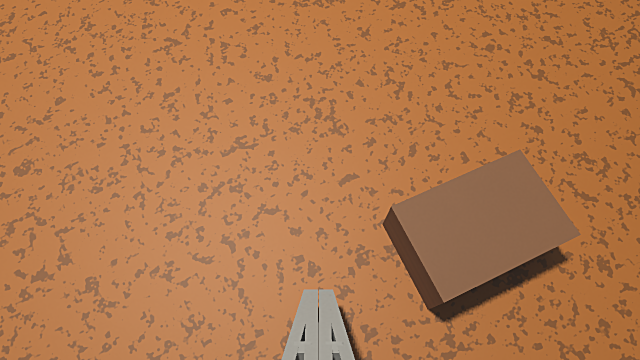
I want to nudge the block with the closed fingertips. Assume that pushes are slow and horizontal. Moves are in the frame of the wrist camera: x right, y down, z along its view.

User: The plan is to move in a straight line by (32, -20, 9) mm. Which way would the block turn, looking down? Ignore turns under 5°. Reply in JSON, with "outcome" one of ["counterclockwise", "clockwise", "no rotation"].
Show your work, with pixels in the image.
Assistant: The push goes from (318, 302) to (424, 226).
In the image, it goes mostly right.
The center of mass is at (474, 229).
The push's line passes above the center of mass.
Pushing right, above the center of mass, turns it clockwise.
Answer: {"outcome": "clockwise"}

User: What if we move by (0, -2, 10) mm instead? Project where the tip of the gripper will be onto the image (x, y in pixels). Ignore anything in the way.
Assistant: (318, 284)
